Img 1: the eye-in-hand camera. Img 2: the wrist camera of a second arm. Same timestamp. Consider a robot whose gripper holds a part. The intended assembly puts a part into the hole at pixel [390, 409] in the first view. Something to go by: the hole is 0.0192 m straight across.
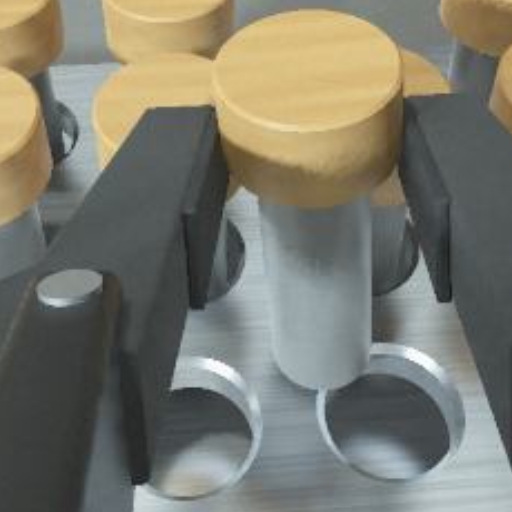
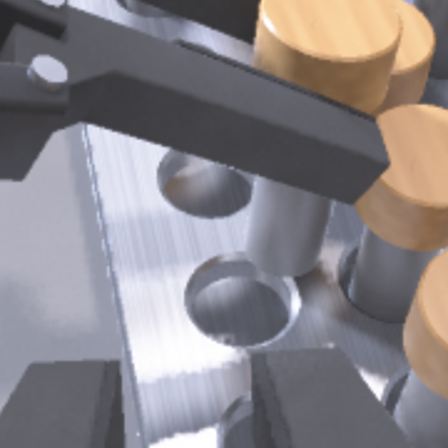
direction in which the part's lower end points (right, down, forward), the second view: [-0.03, 0.62, 0.78]

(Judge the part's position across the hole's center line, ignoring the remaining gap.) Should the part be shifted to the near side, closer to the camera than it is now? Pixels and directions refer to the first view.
Yes

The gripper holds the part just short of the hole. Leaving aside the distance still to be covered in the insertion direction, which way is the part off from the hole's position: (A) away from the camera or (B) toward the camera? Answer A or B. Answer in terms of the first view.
A
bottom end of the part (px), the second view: [282, 247]

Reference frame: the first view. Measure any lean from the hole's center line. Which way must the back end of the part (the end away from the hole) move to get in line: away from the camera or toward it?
Toward it
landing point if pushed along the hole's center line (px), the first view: [321, 352]

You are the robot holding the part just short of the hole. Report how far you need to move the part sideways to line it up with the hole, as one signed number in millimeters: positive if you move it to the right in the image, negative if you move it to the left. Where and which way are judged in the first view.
+11.3 mm

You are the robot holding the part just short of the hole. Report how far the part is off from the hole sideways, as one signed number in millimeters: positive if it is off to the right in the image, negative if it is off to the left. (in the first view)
-11.3 mm
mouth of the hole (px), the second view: [241, 298]

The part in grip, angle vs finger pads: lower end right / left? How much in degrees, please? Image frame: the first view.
0°
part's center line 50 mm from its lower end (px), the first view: [308, 96]
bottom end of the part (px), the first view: [321, 346]

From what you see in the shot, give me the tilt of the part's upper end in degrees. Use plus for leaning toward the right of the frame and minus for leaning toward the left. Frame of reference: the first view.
-5°

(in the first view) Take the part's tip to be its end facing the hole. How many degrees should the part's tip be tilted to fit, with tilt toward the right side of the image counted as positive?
-5°
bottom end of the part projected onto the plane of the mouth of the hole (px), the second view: [281, 253]
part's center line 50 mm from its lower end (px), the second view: [327, 38]
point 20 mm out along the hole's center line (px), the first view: [405, 334]

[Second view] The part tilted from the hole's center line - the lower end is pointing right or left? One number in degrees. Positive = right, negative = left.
-3
